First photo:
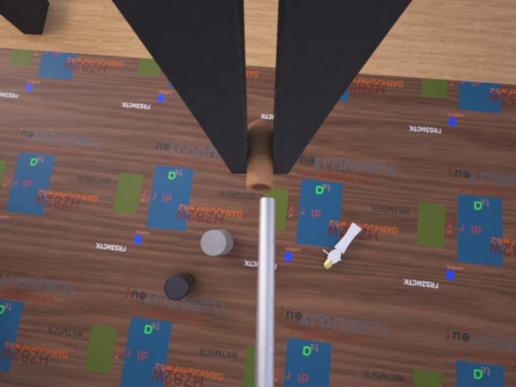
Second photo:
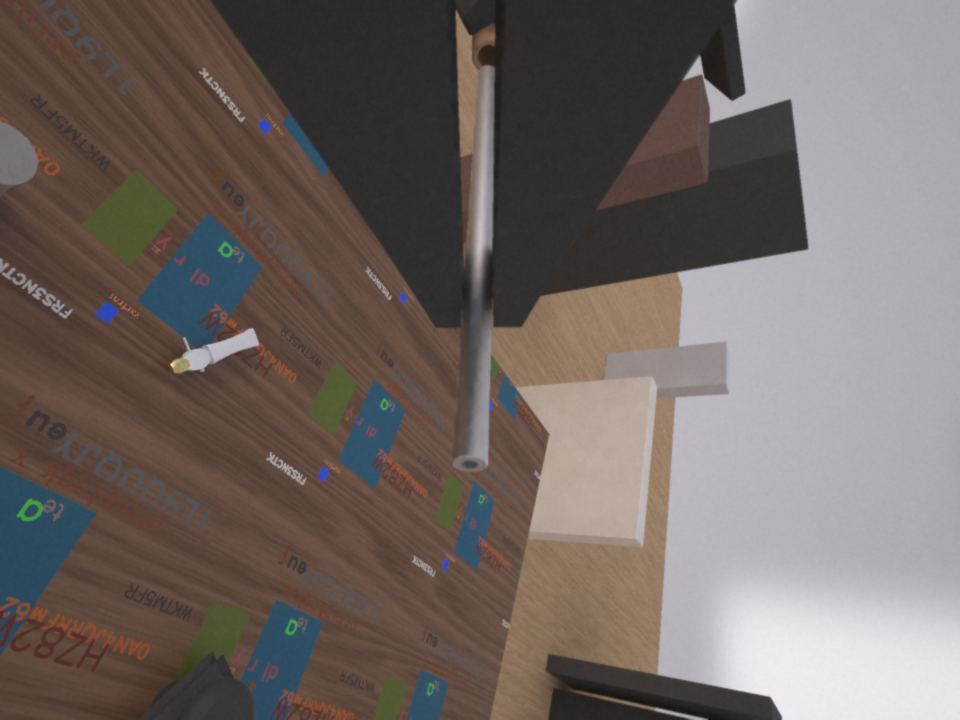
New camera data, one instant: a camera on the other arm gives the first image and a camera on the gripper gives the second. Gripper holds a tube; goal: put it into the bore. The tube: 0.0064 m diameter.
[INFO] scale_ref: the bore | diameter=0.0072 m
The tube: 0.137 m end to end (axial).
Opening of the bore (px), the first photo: (259, 188)
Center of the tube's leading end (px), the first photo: (267, 200)
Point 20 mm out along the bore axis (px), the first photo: (259, 237)
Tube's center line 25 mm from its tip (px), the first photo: (266, 263)
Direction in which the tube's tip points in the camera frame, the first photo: [0.03, -0.94, 0.35]
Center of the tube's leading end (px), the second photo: (487, 75)
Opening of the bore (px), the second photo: (488, 57)
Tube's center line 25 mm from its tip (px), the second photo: (485, 117)
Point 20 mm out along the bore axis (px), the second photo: (489, 89)
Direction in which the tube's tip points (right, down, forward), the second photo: [0.04, -0.80, 0.60]
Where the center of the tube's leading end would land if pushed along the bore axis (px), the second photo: (487, 68)
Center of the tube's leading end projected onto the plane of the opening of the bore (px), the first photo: (267, 190)

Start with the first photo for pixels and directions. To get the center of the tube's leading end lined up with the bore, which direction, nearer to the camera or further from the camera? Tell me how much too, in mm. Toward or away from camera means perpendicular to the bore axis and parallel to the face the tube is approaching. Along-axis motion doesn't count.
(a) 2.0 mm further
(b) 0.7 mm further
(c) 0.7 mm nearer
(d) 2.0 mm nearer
d

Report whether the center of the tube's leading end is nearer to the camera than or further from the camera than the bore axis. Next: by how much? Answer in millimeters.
Further, 2.0 mm

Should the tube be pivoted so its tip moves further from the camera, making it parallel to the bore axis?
Yes

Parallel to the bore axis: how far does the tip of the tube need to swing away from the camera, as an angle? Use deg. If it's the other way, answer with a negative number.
2

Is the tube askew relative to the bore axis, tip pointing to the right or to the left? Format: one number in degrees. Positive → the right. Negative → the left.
1
